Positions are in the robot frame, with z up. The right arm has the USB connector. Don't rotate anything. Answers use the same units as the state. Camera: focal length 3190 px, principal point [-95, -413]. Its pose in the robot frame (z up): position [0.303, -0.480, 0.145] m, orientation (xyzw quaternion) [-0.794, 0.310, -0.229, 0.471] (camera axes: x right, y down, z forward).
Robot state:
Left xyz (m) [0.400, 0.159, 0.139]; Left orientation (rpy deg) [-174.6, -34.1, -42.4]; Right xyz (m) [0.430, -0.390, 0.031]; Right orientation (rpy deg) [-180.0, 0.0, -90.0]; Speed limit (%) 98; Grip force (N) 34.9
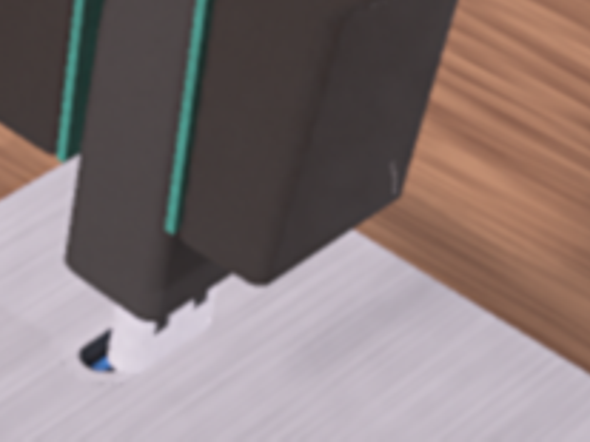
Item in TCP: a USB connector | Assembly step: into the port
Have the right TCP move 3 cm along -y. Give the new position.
[0.430, -0.420, 0.031]
